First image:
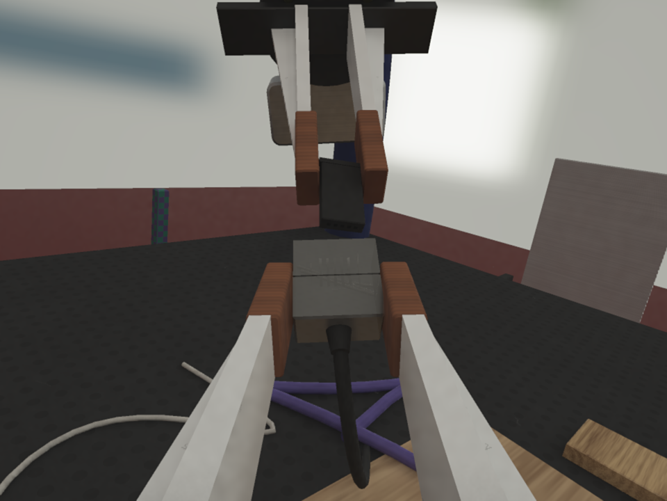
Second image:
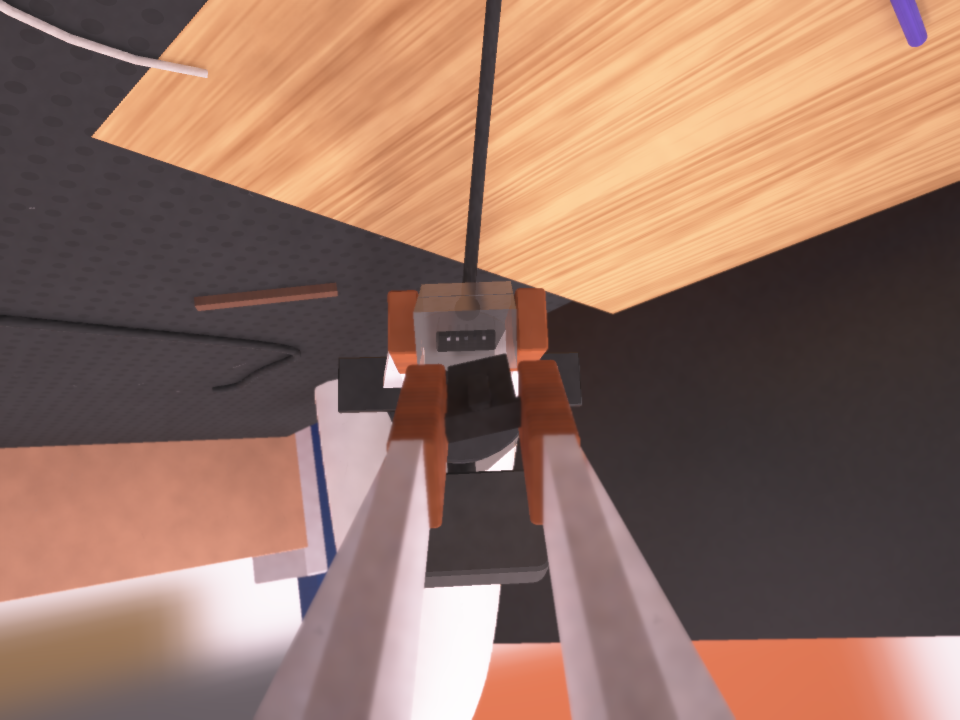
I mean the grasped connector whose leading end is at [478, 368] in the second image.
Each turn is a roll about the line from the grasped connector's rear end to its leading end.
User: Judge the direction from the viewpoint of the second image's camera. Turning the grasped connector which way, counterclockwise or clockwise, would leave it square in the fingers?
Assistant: Clockwise

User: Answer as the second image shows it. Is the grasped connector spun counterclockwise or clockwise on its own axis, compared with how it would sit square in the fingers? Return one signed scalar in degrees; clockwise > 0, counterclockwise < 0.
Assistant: -11

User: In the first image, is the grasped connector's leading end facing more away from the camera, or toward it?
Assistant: Toward
